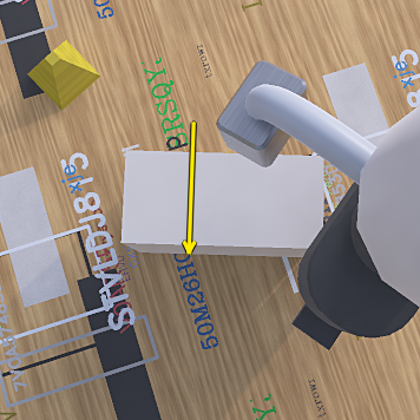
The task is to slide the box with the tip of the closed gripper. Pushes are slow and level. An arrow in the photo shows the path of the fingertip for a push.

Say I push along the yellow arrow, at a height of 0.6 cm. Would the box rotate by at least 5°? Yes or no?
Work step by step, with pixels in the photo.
The push goes from (193, 123) to (189, 252).
In the photo, it goes mostly down.
The center of mass is at (222, 209). Projected to the push's height, it's at (222, 216).
The push's line passes left of the center of mass.
Pushing down, left of the center of mass, turns it counterclockwise.
Answer: Yes
